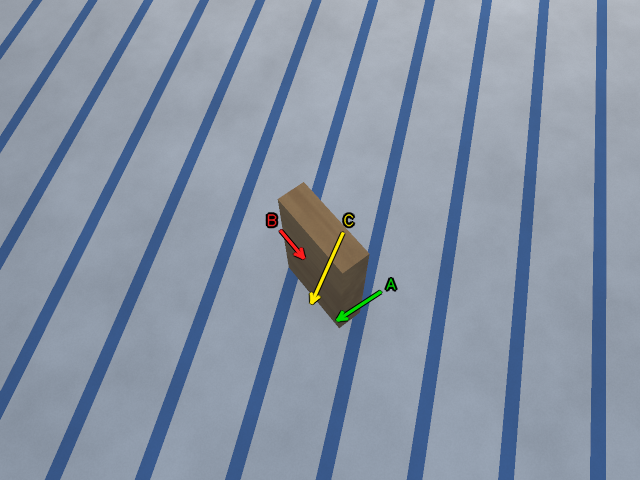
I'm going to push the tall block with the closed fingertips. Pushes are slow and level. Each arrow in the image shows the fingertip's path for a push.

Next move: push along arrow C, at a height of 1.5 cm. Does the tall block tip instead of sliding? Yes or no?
No
